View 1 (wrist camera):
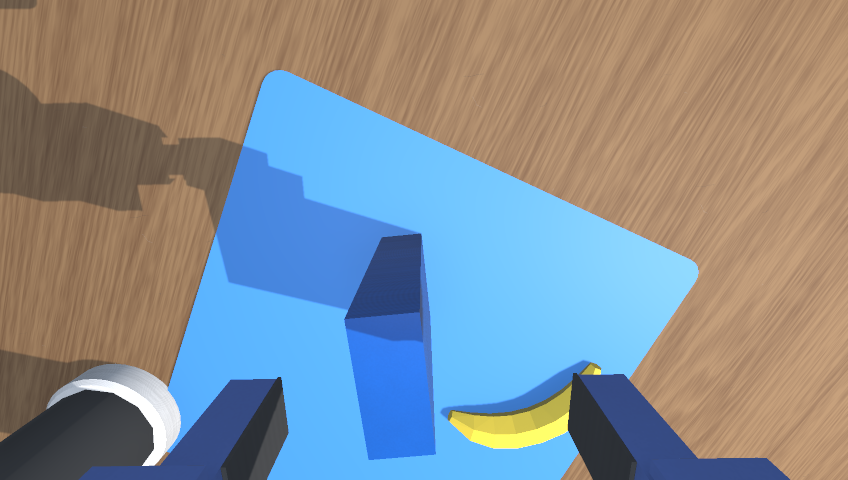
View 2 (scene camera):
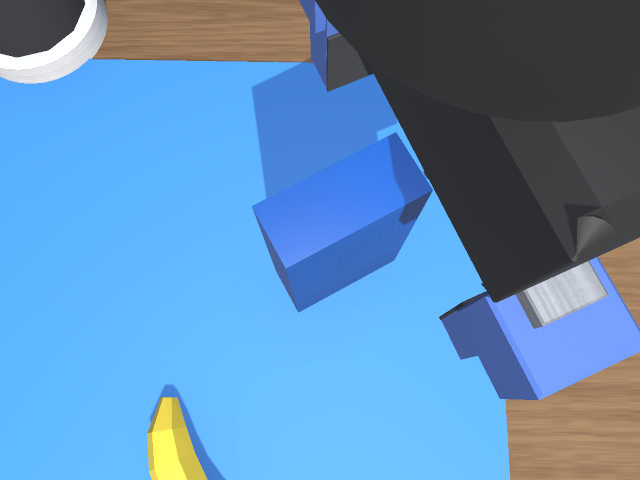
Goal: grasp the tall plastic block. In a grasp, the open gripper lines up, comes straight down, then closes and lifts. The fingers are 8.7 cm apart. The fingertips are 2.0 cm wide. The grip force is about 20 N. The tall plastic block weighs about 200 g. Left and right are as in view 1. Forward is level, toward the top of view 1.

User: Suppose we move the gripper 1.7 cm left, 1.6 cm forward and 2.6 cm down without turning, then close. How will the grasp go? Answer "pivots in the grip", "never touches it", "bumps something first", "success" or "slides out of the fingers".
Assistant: never touches it

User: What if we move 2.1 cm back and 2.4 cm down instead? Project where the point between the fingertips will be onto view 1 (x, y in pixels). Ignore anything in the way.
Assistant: [426, 406]

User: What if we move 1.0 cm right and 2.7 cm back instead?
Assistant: [459, 474]

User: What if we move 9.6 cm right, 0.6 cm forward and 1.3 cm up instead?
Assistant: [788, 419]

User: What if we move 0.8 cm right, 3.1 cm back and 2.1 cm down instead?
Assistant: [448, 433]

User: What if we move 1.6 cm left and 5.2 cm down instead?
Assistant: [390, 321]

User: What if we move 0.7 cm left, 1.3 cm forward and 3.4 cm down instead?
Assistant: [407, 314]

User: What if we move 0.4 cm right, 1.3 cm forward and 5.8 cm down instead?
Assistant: [435, 289]
